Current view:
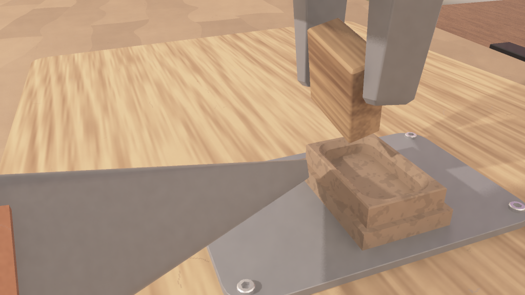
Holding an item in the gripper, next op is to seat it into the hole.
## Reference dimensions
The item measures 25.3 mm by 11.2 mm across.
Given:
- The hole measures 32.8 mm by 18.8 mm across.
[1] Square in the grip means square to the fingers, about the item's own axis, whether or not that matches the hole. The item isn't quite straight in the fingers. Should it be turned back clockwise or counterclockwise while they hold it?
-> It should be turned back counterclockwise, 5 degrees.
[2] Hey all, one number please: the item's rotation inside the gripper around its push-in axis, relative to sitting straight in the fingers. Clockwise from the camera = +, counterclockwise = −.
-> 5°
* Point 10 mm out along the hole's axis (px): (372, 136)
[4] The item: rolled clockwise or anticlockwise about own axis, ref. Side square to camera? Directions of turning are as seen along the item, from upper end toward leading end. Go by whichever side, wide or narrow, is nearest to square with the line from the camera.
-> Anticlockwise
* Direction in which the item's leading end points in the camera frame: [0.12, 0.67, 0.74]
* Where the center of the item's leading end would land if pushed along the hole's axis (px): (341, 147)
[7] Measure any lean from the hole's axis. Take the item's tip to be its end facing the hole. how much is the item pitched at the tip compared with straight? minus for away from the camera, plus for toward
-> -20°
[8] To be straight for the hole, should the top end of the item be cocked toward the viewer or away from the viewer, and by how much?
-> Away from the viewer, 20°
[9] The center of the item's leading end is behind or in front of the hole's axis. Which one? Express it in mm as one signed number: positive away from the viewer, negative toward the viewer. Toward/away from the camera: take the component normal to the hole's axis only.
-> 9.5
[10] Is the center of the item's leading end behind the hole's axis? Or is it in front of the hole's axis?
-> Behind
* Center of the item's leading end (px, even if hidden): (343, 114)
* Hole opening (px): (369, 163)
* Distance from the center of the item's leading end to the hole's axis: 13.6 mm
